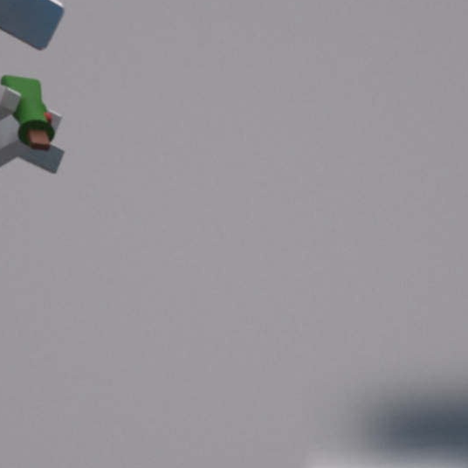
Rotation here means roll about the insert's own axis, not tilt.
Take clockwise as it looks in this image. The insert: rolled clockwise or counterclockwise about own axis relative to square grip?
Counterclockwise
